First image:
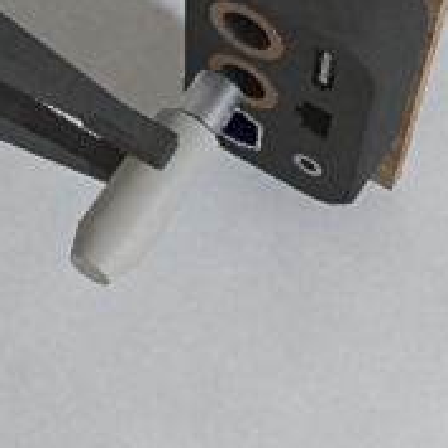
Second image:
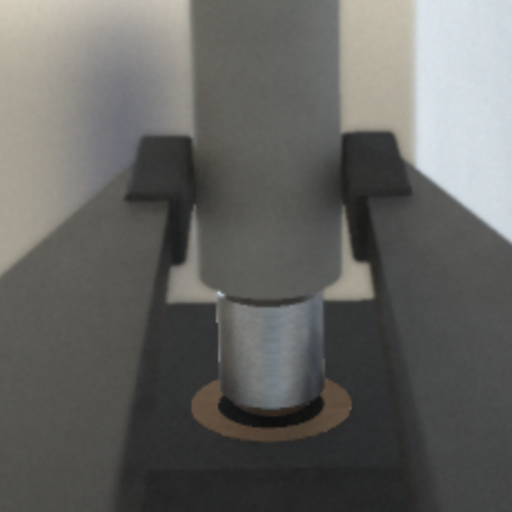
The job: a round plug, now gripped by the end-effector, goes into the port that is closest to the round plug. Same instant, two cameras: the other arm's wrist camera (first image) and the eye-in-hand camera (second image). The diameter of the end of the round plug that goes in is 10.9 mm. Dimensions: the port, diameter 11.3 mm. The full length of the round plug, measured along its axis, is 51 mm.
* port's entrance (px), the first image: [242, 81]
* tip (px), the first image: [224, 82]
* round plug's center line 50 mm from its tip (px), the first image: [92, 266]
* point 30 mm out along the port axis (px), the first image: [165, 190]
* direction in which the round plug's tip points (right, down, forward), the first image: [0.55, -0.75, 0.36]
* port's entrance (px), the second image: [271, 404]
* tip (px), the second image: [272, 399]
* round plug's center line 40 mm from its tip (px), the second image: [264, 21]
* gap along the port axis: 2.1 mm
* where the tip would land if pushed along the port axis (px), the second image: [272, 417]
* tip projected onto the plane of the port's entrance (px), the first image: [229, 74]

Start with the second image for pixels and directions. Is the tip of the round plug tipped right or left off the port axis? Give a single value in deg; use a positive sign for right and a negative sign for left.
0

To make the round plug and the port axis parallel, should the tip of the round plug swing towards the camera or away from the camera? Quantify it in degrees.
0 deg

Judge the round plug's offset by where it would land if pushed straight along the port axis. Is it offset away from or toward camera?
Toward
